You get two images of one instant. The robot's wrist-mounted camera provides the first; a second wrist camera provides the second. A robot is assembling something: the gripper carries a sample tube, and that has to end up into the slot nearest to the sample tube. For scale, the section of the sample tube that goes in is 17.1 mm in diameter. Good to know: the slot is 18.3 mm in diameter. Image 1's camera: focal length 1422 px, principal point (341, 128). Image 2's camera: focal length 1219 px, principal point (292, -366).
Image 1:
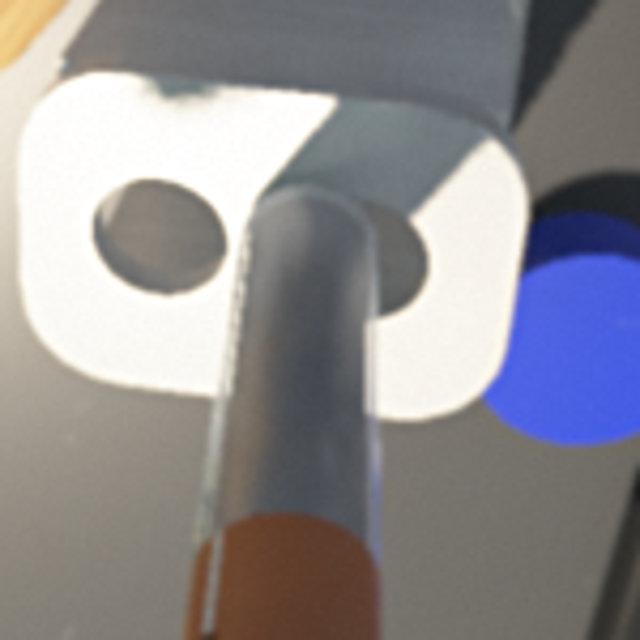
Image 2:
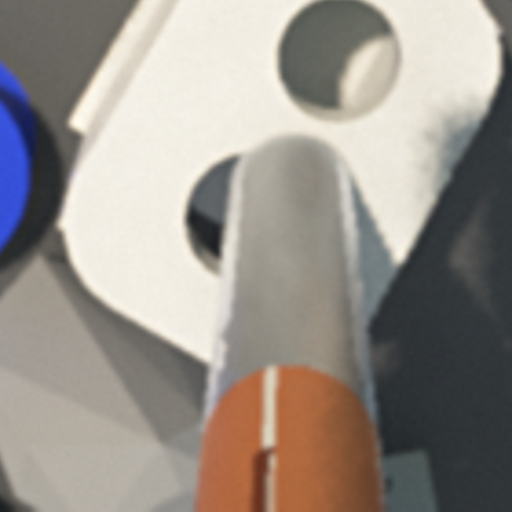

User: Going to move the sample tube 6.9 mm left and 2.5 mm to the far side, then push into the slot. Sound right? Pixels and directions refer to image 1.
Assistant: Not yet. That move goes the wrong way. Swing the sample tube's tail end 5° left, pivoting on its tip. Move the sample tube 6.9 mm right and 2.5 mm to the far side. Then push it straight in.
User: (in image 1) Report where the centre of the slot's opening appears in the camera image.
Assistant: (358, 262)
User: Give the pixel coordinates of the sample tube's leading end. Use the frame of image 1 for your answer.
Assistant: (307, 238)
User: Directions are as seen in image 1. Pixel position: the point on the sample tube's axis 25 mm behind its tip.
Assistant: (299, 365)
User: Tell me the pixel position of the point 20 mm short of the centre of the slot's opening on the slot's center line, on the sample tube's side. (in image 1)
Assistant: (343, 356)
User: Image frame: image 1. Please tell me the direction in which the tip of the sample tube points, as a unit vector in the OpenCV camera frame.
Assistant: [0.01, -0.49, 0.87]
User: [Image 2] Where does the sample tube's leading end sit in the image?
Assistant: (290, 189)
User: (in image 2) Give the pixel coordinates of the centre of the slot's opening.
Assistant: (247, 217)
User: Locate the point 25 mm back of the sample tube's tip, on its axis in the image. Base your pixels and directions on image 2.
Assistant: (290, 283)
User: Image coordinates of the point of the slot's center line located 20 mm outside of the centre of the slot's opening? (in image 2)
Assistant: (253, 284)
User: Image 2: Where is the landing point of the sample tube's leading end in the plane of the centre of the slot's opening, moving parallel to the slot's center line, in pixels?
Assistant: (290, 186)
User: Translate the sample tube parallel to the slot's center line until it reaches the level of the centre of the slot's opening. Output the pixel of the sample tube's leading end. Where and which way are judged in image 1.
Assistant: (308, 235)
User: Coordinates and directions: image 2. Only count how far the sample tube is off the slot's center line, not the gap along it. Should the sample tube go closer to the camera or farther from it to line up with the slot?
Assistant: Farther
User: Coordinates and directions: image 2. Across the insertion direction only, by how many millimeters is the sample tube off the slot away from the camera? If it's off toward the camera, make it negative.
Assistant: -3.3 mm
